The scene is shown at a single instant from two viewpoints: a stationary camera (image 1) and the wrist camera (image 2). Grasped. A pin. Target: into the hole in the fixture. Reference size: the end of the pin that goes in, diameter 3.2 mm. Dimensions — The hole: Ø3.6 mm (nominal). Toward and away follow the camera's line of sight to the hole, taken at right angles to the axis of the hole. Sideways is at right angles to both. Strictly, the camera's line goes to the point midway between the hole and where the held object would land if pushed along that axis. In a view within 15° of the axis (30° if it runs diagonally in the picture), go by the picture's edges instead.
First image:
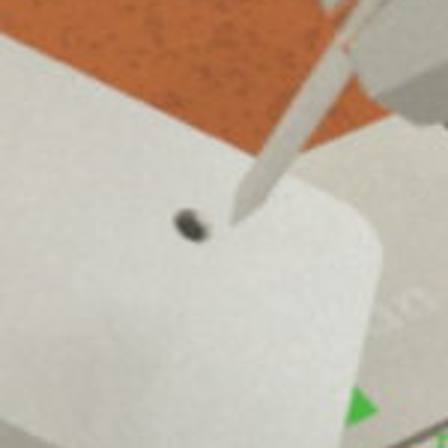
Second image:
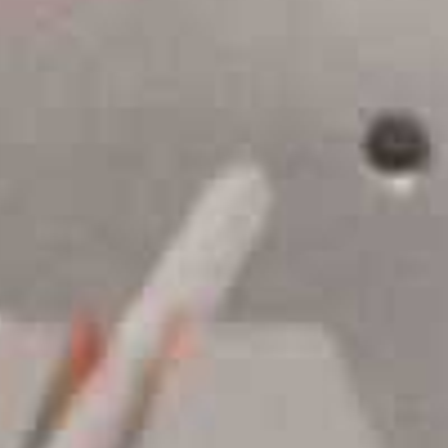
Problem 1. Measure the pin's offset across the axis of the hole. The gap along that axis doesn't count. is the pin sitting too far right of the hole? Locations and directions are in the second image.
no
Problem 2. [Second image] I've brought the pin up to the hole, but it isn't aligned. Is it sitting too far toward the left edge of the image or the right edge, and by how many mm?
The left edge, 6.2 mm
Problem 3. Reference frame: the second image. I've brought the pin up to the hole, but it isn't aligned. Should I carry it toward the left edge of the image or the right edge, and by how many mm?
The right edge, 6.2 mm
